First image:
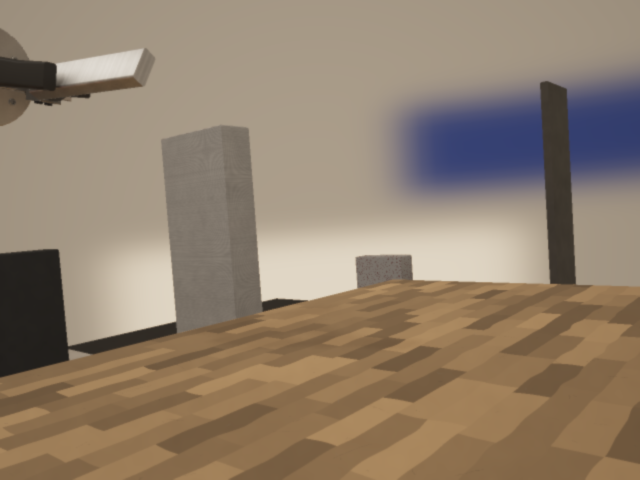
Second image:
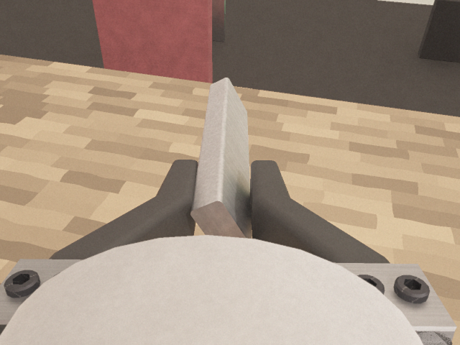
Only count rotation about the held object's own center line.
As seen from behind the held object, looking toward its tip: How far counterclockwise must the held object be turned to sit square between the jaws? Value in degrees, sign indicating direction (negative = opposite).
-27.4

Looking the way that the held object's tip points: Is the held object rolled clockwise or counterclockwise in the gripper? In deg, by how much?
Counterclockwise, 27.4°
